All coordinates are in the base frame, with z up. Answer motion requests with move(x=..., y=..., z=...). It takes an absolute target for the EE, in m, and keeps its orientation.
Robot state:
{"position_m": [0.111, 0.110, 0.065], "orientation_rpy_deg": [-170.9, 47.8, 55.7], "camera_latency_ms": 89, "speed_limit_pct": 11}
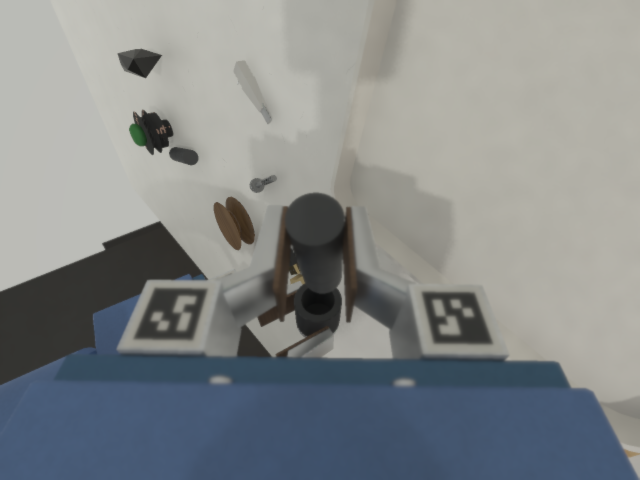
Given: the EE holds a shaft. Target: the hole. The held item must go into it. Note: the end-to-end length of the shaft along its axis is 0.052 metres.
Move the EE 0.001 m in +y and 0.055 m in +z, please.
move(x=0.111, y=0.111, z=0.120)
